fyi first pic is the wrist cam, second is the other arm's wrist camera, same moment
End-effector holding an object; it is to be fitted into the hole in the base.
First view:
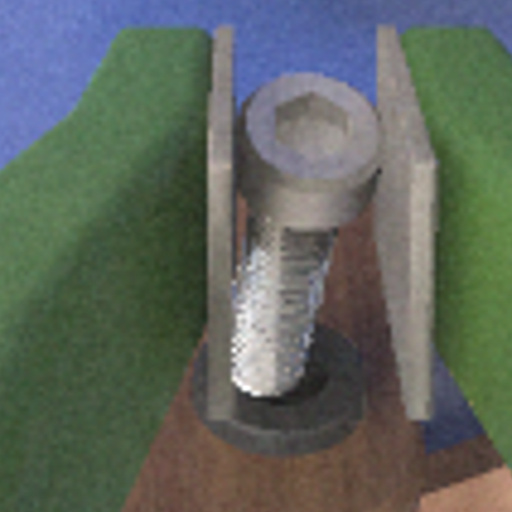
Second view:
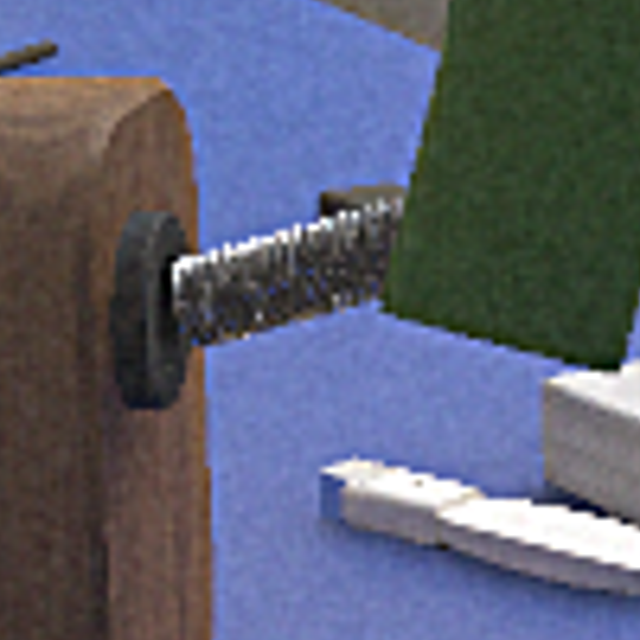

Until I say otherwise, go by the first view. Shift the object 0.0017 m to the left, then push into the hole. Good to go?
Not yet. That move goes the wrong way. Tilt the object's back end 5.0° to the left and 16.7° away from the viewer, pivoting on its tip. Shift the object 0.0017 m to the right. Then push it straight in.
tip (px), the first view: [263, 360]
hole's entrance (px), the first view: [280, 370]
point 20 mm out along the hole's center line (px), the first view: [290, 201]
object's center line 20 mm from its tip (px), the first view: [289, 239]
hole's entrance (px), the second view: [170, 310]
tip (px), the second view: [189, 305]
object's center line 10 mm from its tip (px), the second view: [297, 275]
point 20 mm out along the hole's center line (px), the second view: [406, 313]
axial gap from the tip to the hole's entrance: 0.0012 m
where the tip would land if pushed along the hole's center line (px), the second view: [175, 305]
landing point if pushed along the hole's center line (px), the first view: [262, 370]
